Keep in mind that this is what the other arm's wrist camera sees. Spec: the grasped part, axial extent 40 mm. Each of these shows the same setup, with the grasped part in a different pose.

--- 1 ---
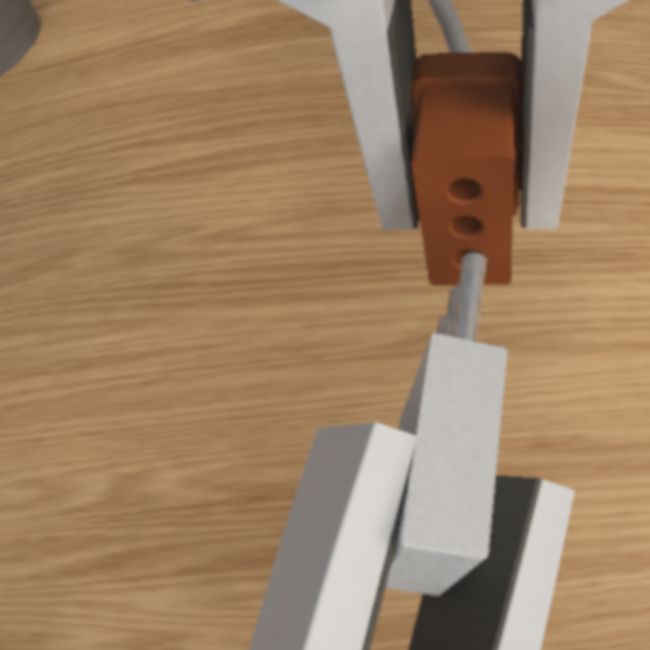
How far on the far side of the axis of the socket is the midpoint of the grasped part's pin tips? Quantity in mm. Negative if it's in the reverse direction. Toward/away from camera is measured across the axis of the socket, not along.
+0.3

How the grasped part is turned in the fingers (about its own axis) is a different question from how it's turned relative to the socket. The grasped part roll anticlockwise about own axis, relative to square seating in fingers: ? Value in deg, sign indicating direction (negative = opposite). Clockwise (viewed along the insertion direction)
+19

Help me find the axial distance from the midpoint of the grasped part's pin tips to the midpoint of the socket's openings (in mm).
12.1 mm

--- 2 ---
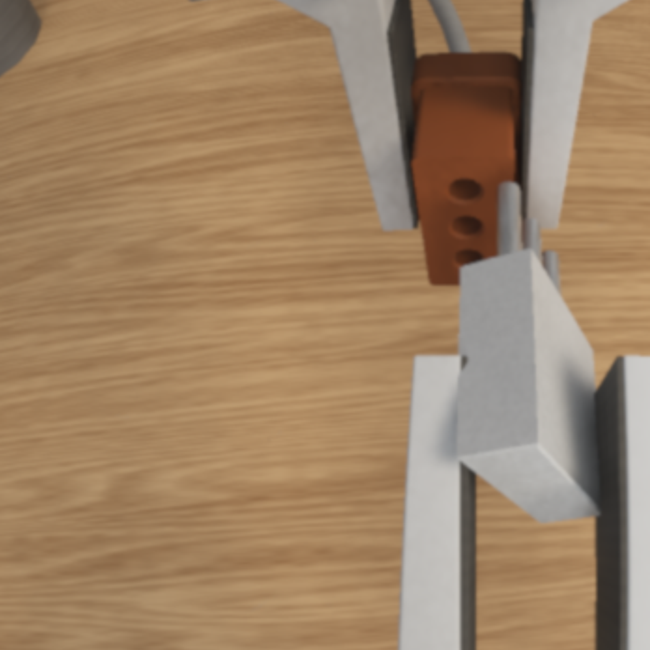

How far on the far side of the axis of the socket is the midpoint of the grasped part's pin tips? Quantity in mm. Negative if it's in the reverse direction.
-3.9

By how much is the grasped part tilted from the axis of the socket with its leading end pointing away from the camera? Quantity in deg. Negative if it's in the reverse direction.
+1

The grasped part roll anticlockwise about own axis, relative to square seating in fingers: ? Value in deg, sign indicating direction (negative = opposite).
+23

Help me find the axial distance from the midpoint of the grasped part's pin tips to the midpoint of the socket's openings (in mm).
2.9 mm

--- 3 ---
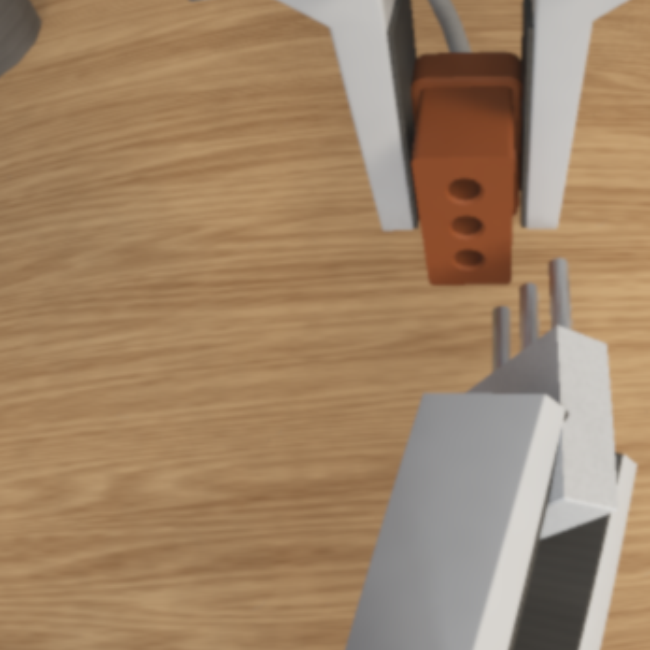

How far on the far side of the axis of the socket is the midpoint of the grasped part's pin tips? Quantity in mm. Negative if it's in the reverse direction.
+12.4

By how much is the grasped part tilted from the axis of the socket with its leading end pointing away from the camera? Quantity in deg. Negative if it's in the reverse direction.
0

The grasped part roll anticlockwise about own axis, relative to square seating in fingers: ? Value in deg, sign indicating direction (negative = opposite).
+23

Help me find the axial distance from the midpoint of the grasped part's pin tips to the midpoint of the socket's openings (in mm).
2.5 mm

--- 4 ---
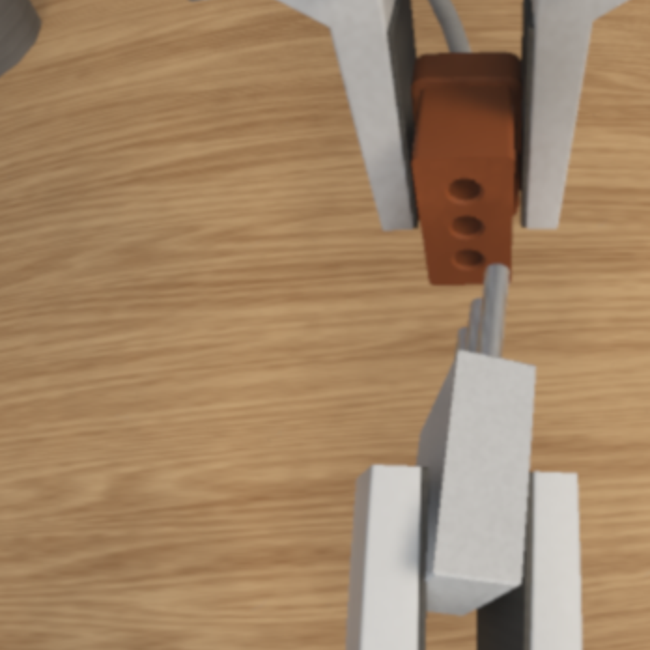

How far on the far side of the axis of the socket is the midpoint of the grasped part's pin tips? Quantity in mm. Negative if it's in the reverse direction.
-1.3

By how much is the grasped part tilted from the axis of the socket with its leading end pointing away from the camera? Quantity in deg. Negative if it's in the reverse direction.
0

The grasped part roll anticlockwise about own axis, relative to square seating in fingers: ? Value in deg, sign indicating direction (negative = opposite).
0

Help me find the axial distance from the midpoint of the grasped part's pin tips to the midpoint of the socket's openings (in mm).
15.1 mm

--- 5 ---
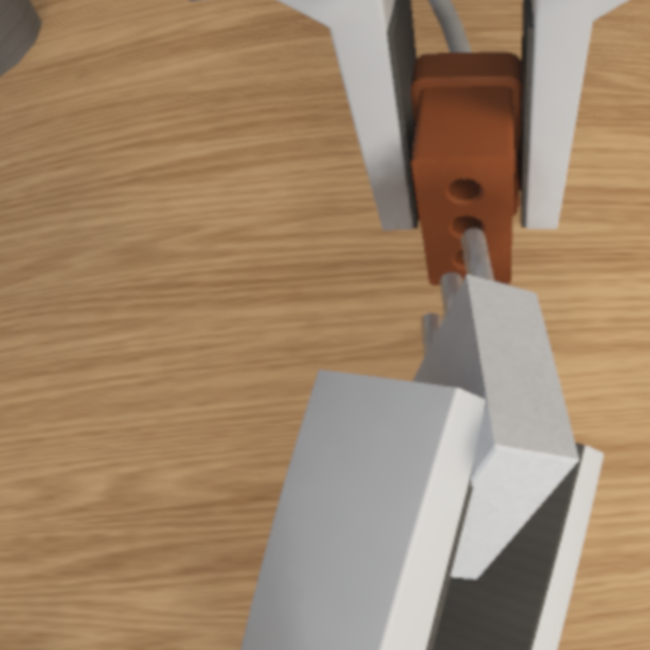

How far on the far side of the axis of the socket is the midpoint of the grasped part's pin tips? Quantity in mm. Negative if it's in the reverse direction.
+0.2

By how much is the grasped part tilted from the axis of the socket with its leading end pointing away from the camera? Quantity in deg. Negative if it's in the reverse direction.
+15

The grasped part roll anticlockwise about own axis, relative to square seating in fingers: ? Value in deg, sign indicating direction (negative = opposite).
+27

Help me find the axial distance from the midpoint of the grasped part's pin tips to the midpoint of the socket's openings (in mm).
10.1 mm

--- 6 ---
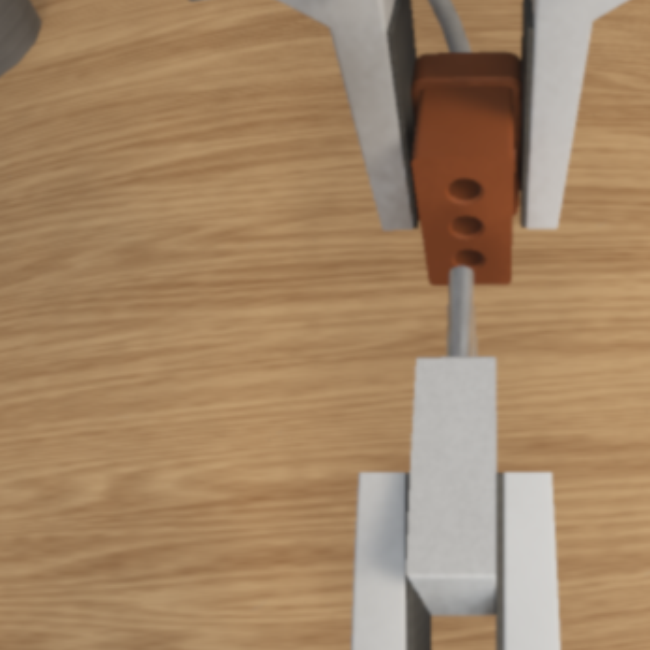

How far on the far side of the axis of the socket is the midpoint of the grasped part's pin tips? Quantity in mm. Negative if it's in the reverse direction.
0.0

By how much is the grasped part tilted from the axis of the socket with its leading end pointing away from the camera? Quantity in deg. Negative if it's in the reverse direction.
0

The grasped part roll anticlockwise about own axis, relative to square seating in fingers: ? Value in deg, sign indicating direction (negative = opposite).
0

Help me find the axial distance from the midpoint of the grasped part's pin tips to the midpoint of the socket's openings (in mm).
14.9 mm

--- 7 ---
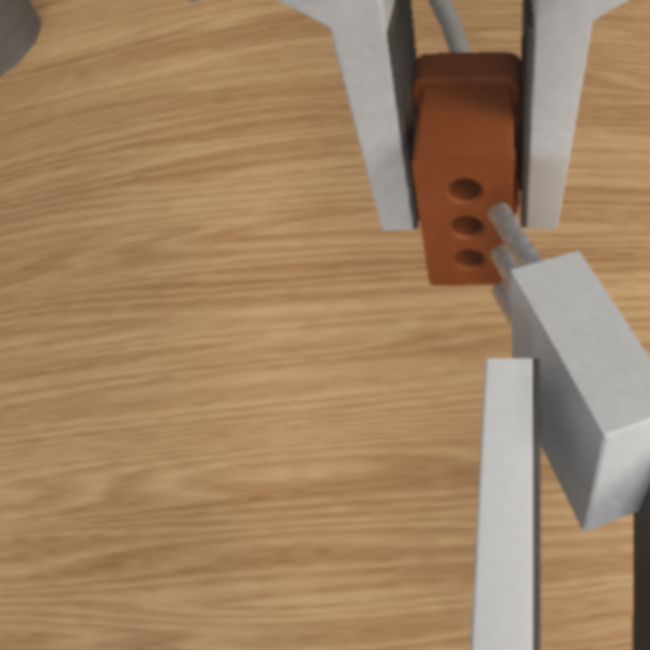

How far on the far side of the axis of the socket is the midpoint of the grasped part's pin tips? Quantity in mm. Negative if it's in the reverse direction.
+0.1

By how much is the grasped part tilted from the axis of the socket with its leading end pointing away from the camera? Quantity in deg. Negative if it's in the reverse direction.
+8

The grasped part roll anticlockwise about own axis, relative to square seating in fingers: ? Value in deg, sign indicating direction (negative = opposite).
+1

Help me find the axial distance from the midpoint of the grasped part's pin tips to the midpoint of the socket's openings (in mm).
4.7 mm

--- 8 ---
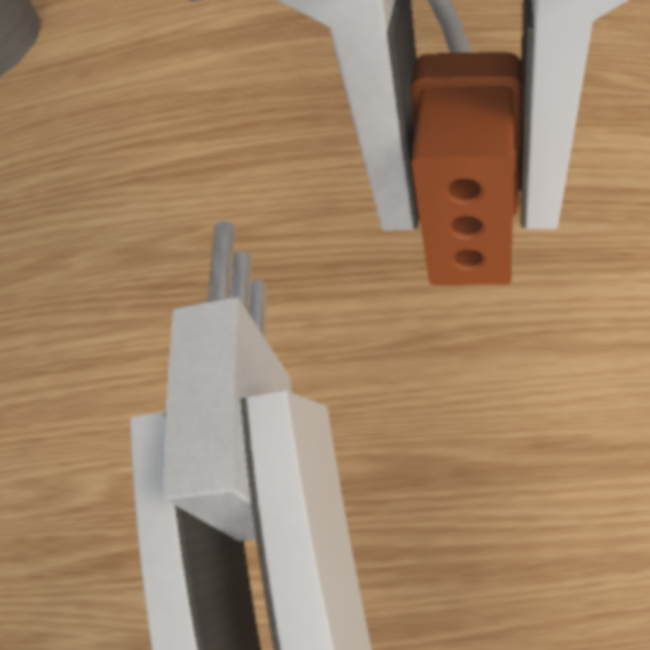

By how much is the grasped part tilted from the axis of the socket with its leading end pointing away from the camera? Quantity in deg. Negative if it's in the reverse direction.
-2

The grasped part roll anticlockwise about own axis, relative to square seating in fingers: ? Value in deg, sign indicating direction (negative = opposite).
-2

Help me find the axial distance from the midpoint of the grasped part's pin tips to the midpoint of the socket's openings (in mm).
5.3 mm
